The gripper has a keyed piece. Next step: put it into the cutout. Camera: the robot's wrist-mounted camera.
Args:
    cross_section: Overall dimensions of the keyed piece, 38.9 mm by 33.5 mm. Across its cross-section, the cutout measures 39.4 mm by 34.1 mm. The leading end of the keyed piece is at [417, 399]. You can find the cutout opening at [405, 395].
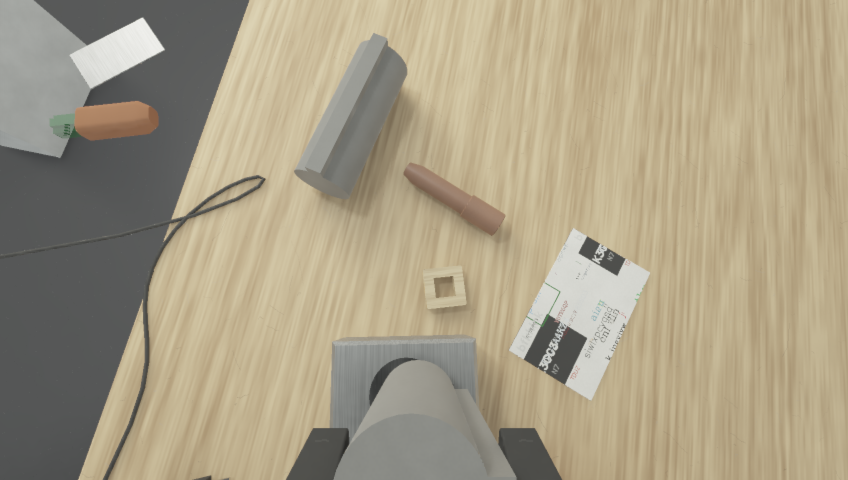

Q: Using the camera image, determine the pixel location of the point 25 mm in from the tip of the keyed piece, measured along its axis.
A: [416, 415]
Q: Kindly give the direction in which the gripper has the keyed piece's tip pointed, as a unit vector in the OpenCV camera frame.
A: [0.00, 0.19, 0.98]
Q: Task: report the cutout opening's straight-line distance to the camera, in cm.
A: 18.4 cm
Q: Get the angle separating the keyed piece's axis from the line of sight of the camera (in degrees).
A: 13
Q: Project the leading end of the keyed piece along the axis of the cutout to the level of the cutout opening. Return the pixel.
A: [417, 395]
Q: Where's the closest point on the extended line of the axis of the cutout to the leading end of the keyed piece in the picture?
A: [405, 399]
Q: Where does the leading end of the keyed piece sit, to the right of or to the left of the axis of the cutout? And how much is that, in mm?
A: 5.4 mm right
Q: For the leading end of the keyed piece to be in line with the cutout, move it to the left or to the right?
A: left
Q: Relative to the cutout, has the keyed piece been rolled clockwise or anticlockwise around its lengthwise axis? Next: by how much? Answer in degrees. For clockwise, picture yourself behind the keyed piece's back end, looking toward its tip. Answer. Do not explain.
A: 1° clockwise
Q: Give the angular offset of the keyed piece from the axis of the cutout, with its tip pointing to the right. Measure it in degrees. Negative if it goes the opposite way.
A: +3
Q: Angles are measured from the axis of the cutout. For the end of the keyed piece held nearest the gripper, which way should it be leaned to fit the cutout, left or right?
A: right
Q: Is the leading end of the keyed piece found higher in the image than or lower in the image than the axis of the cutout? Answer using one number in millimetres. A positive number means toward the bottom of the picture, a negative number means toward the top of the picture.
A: 0.0
